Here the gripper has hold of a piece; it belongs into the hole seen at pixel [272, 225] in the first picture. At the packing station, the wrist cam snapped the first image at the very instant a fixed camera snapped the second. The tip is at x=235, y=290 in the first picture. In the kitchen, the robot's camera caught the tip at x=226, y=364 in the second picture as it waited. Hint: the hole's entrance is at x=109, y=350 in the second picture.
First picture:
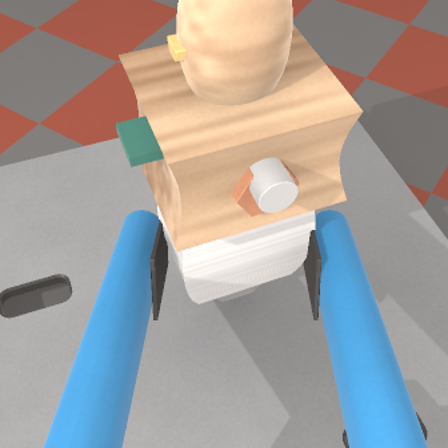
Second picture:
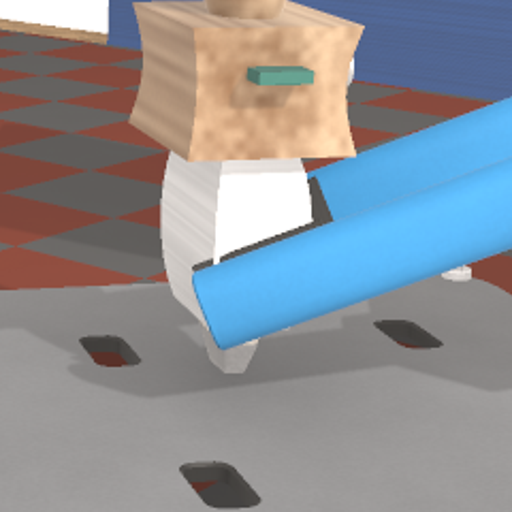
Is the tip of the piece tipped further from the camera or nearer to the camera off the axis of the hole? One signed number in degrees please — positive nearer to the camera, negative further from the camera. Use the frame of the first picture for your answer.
0
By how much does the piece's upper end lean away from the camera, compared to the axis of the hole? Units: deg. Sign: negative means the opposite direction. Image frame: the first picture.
0
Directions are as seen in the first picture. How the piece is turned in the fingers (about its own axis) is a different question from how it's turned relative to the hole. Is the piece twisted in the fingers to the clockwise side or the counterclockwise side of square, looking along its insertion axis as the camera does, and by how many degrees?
the counterclockwise side, 21 degrees
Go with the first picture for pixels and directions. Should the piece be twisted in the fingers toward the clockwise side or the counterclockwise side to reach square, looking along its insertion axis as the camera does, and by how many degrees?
the clockwise side, 21 degrees
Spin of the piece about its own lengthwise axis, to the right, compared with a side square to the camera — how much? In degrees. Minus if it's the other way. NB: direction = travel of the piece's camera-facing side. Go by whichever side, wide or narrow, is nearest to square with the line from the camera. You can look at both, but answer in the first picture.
21
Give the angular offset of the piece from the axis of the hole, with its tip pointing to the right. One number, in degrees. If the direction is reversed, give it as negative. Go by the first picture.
0
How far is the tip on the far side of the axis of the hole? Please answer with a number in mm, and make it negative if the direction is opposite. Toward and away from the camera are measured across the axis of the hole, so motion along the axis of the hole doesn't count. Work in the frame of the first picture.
-21.3
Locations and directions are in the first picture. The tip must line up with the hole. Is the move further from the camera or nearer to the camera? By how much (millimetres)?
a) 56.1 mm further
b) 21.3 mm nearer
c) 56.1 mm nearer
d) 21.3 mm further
d
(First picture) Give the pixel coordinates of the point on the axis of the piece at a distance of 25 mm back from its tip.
x=235, y=220
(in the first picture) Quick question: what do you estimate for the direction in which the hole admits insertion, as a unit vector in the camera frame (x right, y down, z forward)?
[0.00, 0.68, 0.73]
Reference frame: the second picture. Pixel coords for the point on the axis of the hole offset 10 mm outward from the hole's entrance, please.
x=111, y=296
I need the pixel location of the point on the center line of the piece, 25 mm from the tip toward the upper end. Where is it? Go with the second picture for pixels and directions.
x=233, y=222
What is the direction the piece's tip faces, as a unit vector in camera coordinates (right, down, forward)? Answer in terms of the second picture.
[-0.03, 0.98, 0.21]
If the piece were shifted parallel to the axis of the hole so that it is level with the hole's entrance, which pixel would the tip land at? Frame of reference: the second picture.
x=226, y=376
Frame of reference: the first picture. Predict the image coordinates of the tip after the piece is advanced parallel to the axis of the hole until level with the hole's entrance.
x=235, y=295
